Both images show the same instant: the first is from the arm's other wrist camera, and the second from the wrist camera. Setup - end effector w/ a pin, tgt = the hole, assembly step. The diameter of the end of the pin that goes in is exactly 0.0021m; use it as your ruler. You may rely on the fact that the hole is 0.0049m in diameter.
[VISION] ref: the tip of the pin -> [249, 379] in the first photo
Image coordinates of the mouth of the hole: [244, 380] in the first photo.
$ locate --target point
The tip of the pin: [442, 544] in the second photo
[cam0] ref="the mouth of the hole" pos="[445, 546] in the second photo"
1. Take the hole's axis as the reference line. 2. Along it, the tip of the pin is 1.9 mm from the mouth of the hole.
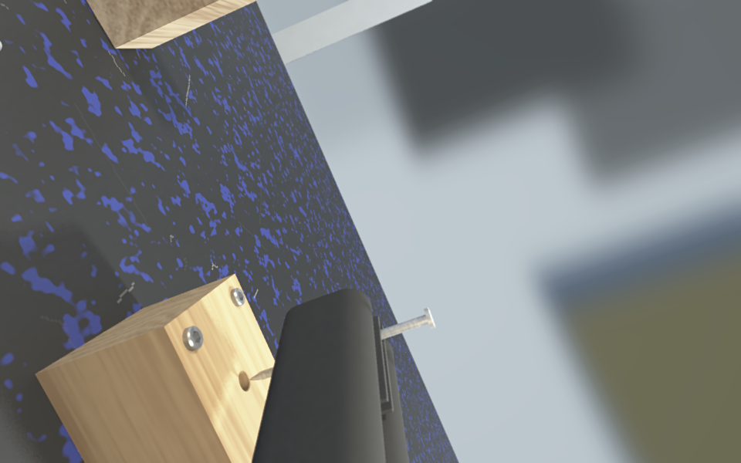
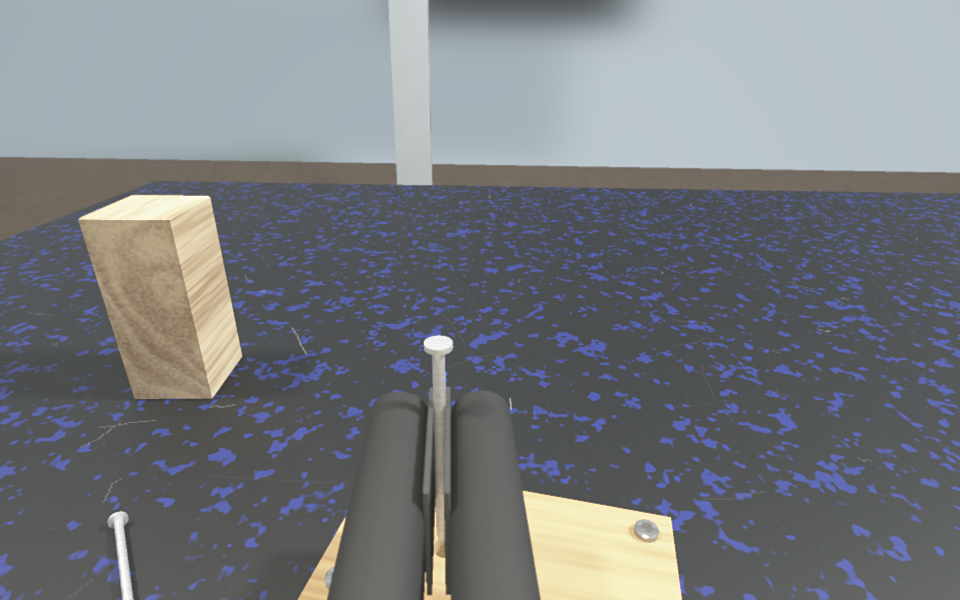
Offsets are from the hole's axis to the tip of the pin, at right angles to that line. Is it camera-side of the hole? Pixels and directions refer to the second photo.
Yes.

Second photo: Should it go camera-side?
No.

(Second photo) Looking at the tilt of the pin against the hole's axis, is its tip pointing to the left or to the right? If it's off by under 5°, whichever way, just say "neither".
neither
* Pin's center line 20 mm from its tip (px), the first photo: [326, 353]
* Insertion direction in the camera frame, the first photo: [-0.93, 0.35, 0.11]
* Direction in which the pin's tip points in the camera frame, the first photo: [-0.93, 0.35, 0.11]
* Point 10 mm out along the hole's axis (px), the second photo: [444, 510]
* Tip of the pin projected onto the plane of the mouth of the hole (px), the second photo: [442, 551]
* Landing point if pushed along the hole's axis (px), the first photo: [242, 382]

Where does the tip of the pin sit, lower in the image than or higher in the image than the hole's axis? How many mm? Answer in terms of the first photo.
0.2 mm lower
